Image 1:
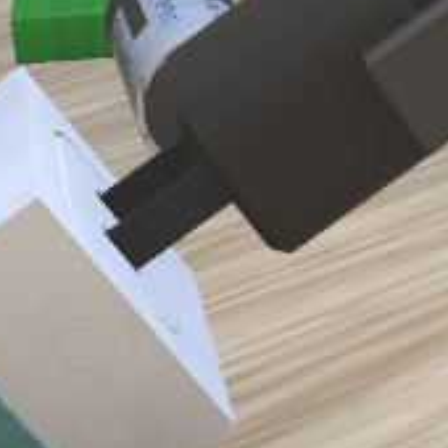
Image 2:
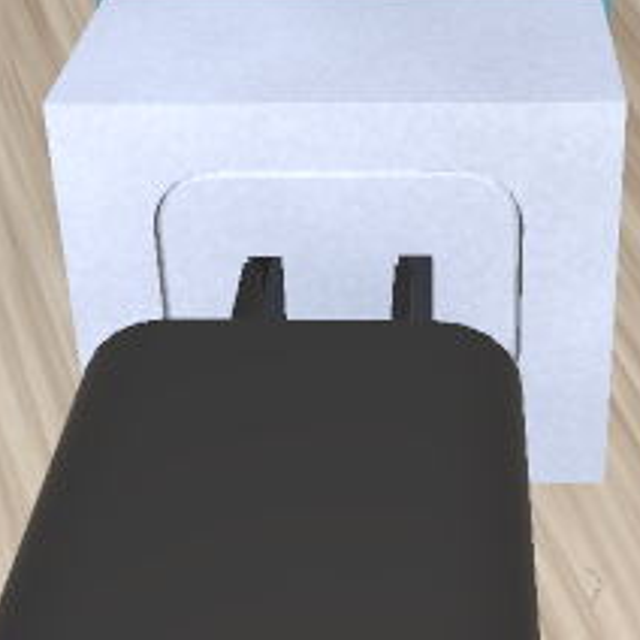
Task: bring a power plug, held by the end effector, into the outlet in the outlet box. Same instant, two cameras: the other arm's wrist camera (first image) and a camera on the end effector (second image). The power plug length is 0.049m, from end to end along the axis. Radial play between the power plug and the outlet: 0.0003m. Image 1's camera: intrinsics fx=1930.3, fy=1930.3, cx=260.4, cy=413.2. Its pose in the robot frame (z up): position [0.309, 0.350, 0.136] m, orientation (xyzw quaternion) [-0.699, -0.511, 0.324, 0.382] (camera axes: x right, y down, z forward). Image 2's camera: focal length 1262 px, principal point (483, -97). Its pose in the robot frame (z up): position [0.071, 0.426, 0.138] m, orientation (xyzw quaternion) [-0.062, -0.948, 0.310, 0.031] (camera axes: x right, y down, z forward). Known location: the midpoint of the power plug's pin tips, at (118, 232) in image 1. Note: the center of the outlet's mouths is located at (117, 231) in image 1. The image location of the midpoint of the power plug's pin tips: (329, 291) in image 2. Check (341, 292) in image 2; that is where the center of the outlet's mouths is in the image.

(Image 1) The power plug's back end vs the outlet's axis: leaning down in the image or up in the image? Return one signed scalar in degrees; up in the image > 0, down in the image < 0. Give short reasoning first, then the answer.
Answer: Tip at (118, 232)
30 mm back along its center line: (302, 98)
If it were straight, that would be at (302, 98)
The difference has a component of 0.0 px up in the image
At about 7.77 px/mm, that's 0.0 / 7.77 = 0.0 mm
Its back end leans asin(0.0 / 30) = 0° that way
Answer: 0
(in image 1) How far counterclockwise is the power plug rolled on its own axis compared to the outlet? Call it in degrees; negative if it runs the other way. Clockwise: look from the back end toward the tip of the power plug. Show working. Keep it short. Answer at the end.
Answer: Across its tip, its midline runs from (103, 214) to (132, 249)
Matched to the outlet, that would run from (103, 215) to (132, 249)
So it's rolled about 1° clockwise
Answer: -1
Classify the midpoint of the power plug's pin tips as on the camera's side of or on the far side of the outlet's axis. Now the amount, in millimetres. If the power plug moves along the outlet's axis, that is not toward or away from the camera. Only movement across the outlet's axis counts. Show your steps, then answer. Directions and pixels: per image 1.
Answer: Image 1: tip at (118, 232), outlet at (117, 231)
Image 2: tip at (329, 291), outlet at (341, 292)
Let g be the gap along the axis, d the offset away from image 1's camera, and s the offset downward in image 1
s ≈ 0.2 mm
In image 1 it looks -0.1 mm out along the axis: 0.98 g + 0.18 d = -0.1
In image 2 it looks -1.1 mm across the axis (right is positive): 0.97 d - 0.25 s = -1.1
Solving: g = 0.1 mm, d = -1.1 mm
Answer: camera's side, 1.1 mm
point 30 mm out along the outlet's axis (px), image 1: (301, 98)
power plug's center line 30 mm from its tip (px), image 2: (286, 603)
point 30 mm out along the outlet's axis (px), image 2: (304, 603)
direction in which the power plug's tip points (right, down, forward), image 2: [-0.02, -0.38, 0.93]
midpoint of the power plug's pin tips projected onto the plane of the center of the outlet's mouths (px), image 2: (329, 290)
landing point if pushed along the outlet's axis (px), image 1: (117, 232)
